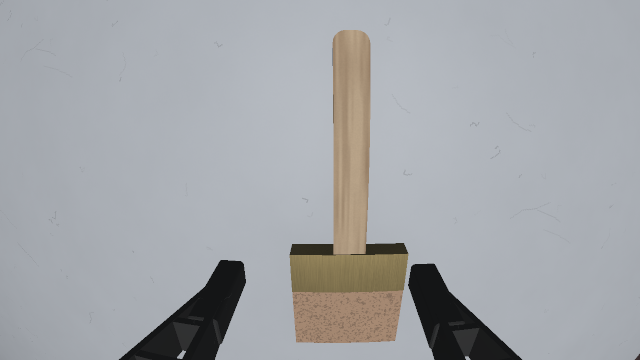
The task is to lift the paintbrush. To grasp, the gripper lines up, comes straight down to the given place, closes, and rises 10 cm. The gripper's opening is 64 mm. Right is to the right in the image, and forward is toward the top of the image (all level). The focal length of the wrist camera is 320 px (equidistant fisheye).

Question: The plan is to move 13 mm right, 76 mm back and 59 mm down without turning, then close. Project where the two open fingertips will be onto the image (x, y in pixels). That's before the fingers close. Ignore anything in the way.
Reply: (298, 319) and (394, 319)

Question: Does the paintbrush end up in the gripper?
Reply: No

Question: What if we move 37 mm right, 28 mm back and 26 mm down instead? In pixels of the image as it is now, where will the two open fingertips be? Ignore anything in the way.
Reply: (338, 293) and (459, 289)

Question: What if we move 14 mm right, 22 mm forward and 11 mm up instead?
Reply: (271, 236) and (462, 236)

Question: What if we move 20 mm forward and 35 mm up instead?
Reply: (207, 280) and (445, 284)
